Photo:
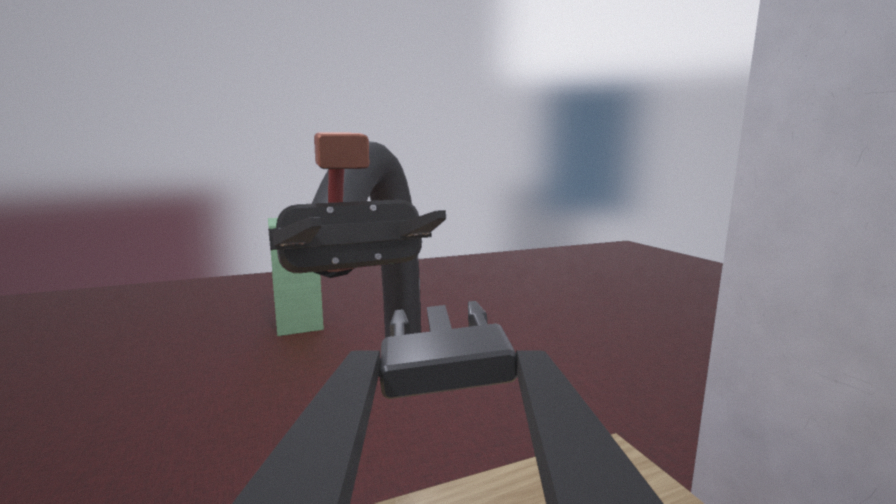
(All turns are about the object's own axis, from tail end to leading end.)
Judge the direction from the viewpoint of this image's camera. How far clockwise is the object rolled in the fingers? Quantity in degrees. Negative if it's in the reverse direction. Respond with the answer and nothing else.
-5
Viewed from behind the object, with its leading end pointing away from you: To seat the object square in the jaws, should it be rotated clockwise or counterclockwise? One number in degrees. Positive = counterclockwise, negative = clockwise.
-5
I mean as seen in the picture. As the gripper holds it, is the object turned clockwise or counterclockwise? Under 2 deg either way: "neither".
counterclockwise
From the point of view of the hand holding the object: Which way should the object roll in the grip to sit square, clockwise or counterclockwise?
clockwise
